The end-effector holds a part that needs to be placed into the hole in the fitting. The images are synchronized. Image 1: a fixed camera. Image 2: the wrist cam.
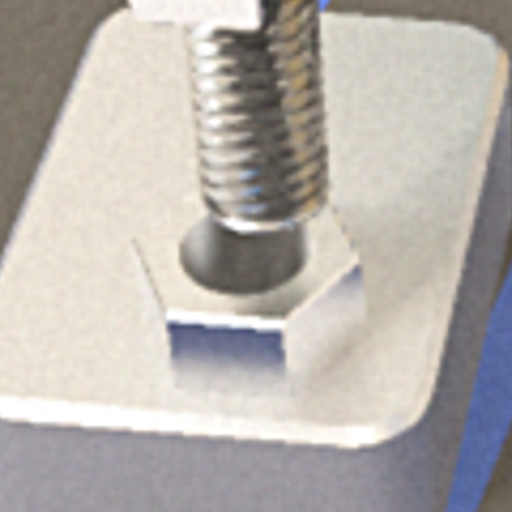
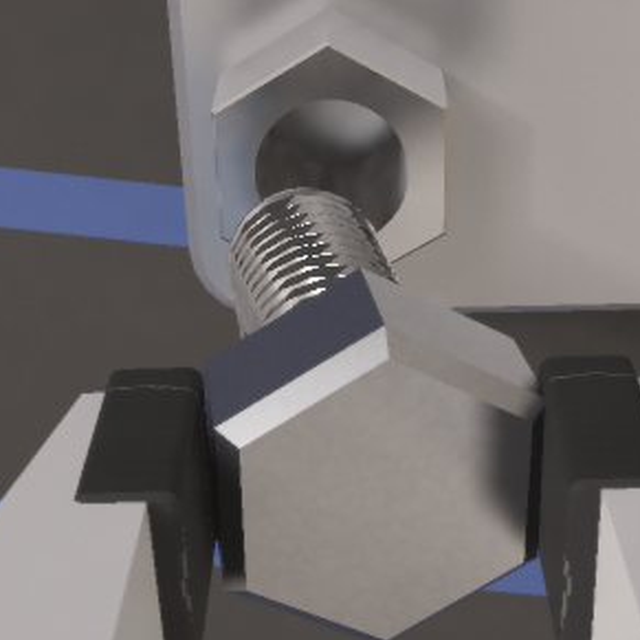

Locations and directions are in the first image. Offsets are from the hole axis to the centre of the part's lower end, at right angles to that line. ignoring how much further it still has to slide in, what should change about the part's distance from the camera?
make it farther
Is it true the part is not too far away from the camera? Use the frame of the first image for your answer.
Yes
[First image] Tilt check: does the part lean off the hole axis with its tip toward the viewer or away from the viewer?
Toward
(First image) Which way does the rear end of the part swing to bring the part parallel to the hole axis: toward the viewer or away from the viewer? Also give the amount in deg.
Toward, 9°
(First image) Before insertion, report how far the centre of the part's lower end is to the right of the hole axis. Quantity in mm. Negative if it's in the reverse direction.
3
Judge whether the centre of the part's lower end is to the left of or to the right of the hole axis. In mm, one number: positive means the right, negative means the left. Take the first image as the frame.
3
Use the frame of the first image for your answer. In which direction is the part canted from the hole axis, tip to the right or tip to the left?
Left
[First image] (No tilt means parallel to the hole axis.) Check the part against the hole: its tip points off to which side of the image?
Left
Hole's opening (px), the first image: (245, 248)
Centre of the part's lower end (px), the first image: (265, 199)
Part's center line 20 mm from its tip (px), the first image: (255, 59)
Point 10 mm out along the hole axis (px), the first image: (238, 191)
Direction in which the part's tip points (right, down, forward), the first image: [-0.04, 0.83, 0.55]
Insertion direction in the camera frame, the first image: [-0.04, 0.73, 0.68]
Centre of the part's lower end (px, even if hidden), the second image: (302, 257)
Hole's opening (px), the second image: (331, 174)
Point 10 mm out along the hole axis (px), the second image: (330, 209)
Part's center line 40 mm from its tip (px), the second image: (369, 453)
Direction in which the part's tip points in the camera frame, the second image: [-0.17, -0.50, 0.85]
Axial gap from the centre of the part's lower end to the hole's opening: 12 mm
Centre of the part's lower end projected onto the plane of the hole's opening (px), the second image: (305, 213)
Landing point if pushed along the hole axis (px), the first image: (274, 268)
